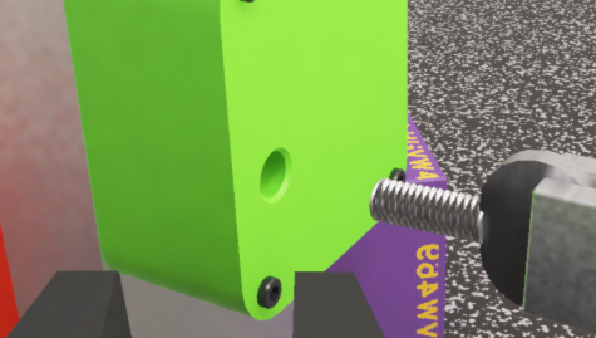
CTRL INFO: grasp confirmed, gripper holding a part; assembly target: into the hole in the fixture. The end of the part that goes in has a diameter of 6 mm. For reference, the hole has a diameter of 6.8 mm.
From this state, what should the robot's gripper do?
It's lined up and straight, so guide it straight in.

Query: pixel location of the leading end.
[378, 199]

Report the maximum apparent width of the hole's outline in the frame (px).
48

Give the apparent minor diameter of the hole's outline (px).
25

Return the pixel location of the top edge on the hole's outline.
[282, 152]

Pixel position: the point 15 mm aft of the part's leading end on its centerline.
[484, 220]

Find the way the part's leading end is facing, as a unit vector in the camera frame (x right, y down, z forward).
[-0.85, -0.14, 0.50]

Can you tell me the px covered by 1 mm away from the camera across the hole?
3.7

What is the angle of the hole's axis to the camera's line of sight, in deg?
59

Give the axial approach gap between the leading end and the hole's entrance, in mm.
16.4

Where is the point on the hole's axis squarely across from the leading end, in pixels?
[378, 200]

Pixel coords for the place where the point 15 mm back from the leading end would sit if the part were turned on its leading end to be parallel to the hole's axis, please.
[484, 224]

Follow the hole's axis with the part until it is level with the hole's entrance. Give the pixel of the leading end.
[276, 174]
